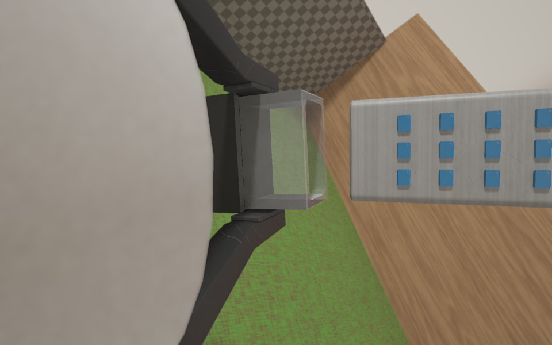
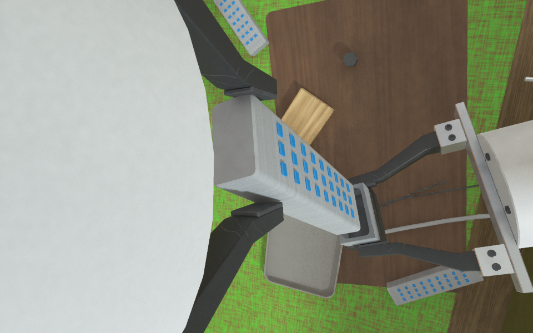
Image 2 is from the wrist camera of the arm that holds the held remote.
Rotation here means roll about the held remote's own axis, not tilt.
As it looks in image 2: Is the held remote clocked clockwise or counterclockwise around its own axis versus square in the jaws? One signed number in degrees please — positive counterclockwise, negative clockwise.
+14
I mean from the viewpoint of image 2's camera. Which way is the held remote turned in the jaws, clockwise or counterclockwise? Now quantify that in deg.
14° counterclockwise
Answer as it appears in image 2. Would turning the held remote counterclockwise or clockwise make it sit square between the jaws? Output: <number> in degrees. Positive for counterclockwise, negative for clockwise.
-14
